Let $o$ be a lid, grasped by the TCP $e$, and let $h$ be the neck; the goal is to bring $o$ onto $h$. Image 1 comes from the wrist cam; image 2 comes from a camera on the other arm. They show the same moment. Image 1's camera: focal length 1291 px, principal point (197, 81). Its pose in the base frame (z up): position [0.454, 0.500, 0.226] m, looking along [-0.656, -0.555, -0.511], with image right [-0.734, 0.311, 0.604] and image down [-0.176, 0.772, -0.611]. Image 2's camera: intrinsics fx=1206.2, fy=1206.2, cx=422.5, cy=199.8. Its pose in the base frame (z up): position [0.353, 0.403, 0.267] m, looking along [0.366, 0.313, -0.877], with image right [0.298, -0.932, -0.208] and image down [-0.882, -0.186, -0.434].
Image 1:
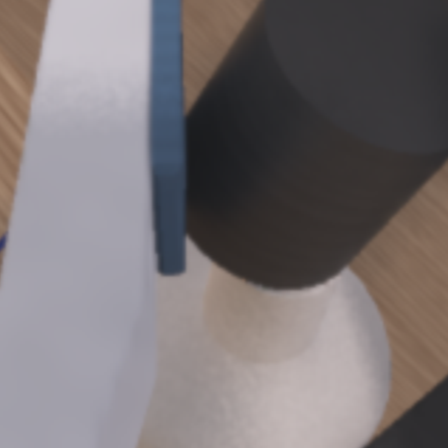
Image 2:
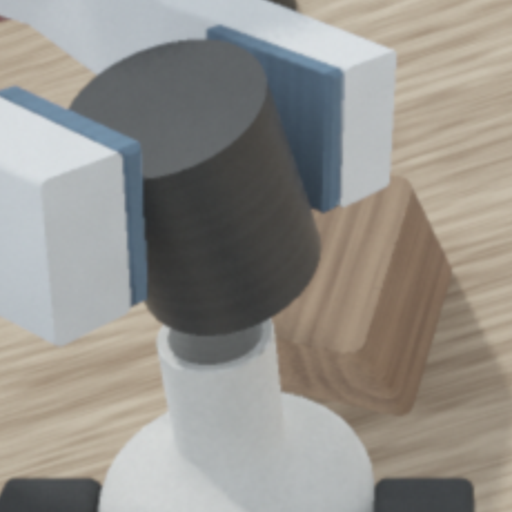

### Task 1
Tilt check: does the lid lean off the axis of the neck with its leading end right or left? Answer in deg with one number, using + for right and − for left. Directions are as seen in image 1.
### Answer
-14
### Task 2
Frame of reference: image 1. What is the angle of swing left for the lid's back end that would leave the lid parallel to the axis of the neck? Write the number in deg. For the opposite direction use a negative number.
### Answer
14
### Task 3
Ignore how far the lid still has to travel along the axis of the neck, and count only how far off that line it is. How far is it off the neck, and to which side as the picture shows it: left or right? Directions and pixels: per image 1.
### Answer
2.8 mm to the left
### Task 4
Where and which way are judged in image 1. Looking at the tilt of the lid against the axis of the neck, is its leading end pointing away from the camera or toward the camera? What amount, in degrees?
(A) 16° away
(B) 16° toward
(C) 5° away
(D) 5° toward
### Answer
D
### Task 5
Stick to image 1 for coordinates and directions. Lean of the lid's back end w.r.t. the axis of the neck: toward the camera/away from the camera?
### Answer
away
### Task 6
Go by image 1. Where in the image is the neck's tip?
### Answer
(285, 238)
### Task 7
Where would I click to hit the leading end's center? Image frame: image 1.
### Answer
(263, 194)
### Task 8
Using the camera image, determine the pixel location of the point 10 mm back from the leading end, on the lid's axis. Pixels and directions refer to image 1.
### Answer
(319, 123)
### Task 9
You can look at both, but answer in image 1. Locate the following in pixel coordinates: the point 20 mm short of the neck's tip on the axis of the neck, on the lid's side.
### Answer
(335, 91)
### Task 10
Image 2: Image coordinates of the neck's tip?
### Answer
(215, 333)
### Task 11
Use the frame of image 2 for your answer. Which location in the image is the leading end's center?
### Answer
(231, 264)
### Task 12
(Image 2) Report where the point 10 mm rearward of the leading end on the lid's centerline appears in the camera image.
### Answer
(198, 186)
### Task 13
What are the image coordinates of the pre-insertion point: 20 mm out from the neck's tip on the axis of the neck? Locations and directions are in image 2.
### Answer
(188, 147)
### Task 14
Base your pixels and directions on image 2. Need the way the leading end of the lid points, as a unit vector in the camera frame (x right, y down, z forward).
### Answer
[0.17, 0.70, 0.70]
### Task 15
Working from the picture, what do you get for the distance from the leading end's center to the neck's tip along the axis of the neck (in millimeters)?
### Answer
6.3 mm
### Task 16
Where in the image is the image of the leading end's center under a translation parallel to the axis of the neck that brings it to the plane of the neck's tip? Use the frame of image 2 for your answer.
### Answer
(238, 318)
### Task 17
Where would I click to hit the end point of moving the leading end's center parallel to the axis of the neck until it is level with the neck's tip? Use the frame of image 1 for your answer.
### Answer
(250, 236)
